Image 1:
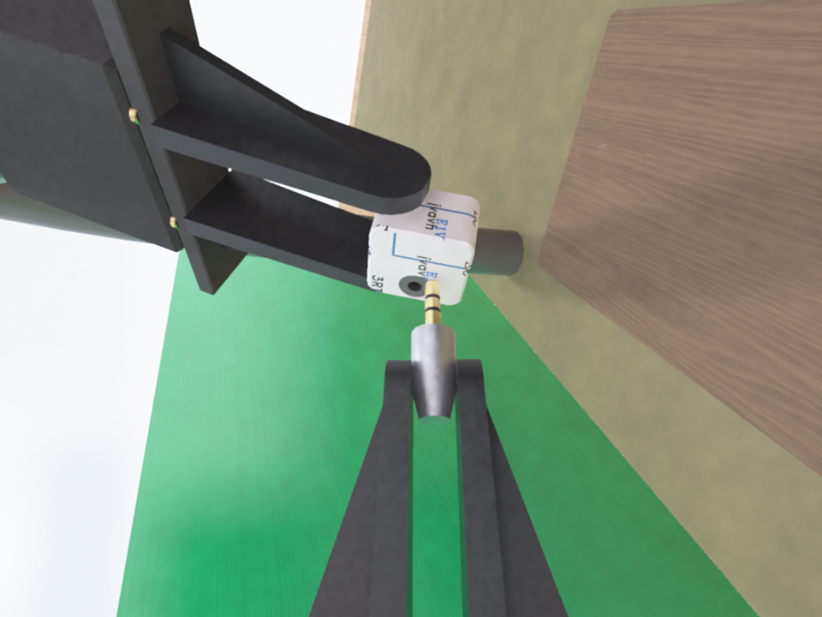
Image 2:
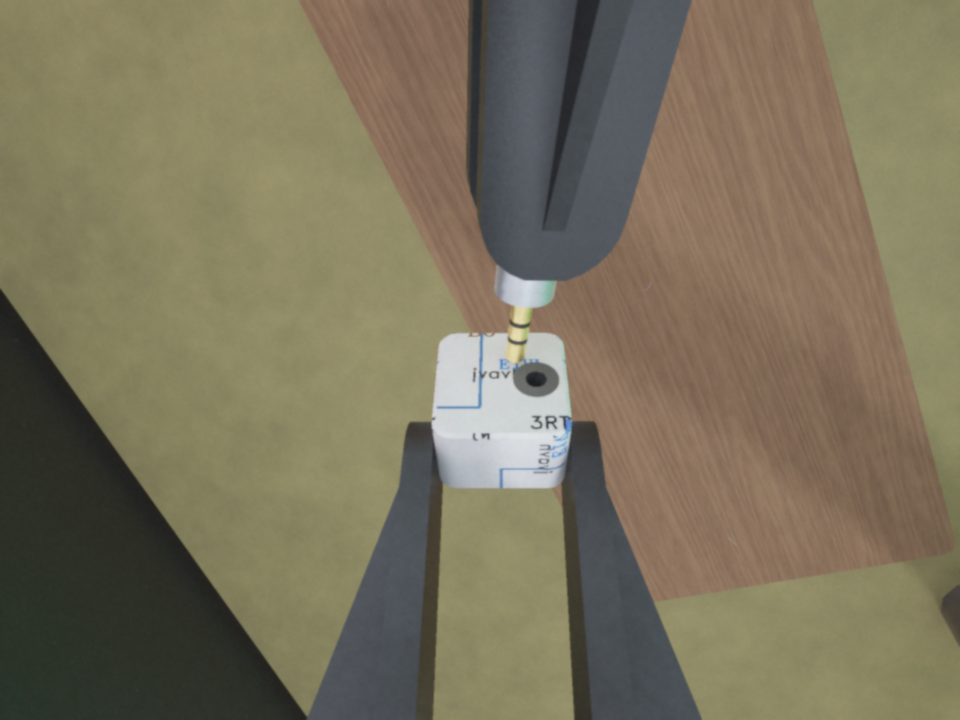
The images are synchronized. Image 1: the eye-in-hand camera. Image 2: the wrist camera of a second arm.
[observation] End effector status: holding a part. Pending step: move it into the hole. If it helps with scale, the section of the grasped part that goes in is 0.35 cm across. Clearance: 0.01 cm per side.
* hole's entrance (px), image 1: (414, 286)
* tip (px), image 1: (432, 282)
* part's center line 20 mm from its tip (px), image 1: (433, 357)
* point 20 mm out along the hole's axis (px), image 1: (400, 353)
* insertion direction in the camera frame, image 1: [0.16, -0.78, 0.61]
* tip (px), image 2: (514, 358)
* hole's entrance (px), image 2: (536, 379)
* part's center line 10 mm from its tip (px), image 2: (521, 311)
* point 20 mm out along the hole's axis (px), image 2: (541, 291)
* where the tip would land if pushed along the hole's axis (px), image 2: (514, 362)
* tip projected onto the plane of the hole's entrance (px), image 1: (432, 280)
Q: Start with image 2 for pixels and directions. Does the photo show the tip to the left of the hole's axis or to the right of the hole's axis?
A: left
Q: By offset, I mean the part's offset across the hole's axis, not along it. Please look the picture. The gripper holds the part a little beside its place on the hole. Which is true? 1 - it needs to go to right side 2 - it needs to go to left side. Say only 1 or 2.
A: 1
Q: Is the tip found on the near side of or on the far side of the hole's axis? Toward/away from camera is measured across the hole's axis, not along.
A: far side
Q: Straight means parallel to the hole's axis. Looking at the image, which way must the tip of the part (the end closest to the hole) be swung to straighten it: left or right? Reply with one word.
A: right
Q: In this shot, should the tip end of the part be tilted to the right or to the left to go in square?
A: It should be tilted to the right.
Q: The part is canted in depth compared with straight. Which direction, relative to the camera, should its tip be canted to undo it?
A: Away from the camera
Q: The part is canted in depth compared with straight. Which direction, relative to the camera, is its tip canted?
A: Toward the camera
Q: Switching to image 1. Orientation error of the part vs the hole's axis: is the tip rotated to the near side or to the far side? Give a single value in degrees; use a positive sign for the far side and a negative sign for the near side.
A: -6
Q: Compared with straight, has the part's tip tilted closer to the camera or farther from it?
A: Closer to the camera.
